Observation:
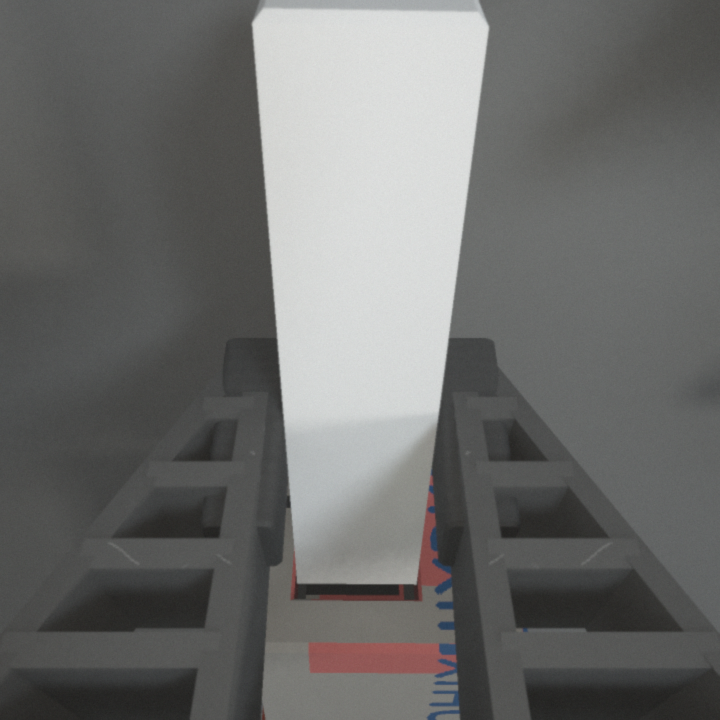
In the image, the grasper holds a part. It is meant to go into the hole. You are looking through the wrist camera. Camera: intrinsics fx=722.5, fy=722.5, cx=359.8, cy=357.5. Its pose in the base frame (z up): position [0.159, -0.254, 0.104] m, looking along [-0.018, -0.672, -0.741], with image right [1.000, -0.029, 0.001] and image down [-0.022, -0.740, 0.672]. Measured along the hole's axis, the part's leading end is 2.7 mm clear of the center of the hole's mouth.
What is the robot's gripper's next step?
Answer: It's lined up and straight, so push it straight in.
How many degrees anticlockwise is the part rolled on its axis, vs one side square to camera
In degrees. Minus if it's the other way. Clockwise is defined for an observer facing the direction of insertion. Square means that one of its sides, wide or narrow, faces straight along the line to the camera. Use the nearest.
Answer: +1
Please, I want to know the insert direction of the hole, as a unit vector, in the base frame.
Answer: [-0.05, -1.00, 0.00]
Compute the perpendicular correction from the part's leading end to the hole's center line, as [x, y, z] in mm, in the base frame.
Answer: [0.0, 0.0, -0.1]
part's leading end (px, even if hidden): (356, 535)
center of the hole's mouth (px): (356, 543)
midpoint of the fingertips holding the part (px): (360, 364)
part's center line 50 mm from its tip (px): (361, 329)
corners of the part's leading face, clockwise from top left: (308, 494), (405, 495), (410, 582), (303, 581)
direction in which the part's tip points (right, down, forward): [-0.02, 0.74, 0.67]
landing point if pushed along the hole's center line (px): (356, 544)
